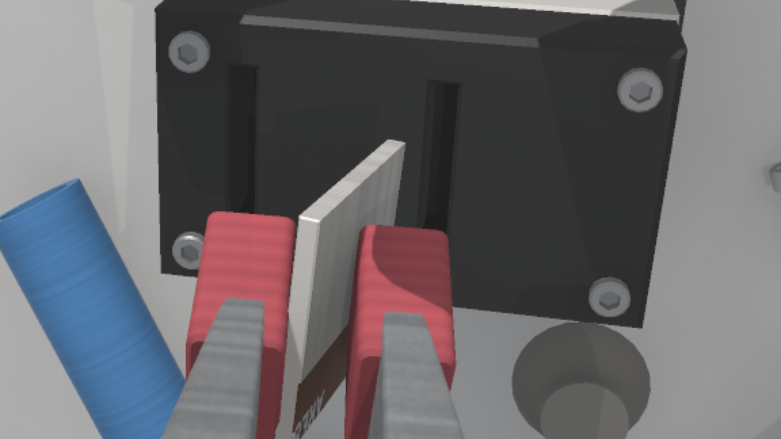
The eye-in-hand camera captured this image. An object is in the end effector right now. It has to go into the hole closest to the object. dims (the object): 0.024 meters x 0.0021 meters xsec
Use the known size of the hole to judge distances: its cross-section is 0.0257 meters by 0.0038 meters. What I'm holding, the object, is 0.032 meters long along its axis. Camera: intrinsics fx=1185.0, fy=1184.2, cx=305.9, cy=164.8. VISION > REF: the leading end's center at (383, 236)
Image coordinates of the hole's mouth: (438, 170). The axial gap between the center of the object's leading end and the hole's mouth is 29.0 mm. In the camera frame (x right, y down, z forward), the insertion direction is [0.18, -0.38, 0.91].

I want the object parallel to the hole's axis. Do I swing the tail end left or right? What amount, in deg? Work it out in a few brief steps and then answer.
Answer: Leading end at (383, 236)
30 mm back along its center line: (302, 329)
If it were straight, that would be at (346, 372)
The difference has a component of 53.0 px left
At about 10.39 px/mm, that's 53.0 / 10.39 = 5.1 mm
Its tail end leans asin(5.1 / 30) = 10° that way, so its leading end points right
Final answer: right, 10°
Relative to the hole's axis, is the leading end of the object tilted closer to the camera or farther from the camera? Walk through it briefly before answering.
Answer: Leading end at (383, 236)
30 mm back along its center line: (302, 329)
If it were straight, that would be at (346, 372)
The difference has a component of 27.4 px closer to the camera
At about 8.81 px/mm, that's 27.4 / 8.81 = 3.1 mm
Its tail end leans asin(3.1 / 30) = 6° that way, so its leading end points farther from the camera
Final answer: farther
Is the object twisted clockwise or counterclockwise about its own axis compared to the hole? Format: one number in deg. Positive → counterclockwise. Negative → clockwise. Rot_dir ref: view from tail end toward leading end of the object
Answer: -3
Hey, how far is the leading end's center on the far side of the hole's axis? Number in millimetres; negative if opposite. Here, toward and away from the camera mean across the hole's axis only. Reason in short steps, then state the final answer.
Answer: Leading end at (383, 236), hole at (438, 170)
Gap along the axis ≈ 29.0 mm
Pushed straight in, it lands at (408, 147)
Its miss has a component of 15.7 px closer to the camera
Scale that way ≈ 6.5 px/mm
Offset = 15.7 / 6.5 = 2.4 mm
Final answer: -2.4
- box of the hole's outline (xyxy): [418, 83, 458, 252]
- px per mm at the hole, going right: 7.1
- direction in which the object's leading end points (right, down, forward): [0.32, -0.24, 0.91]
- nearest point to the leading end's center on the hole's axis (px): (418, 263)
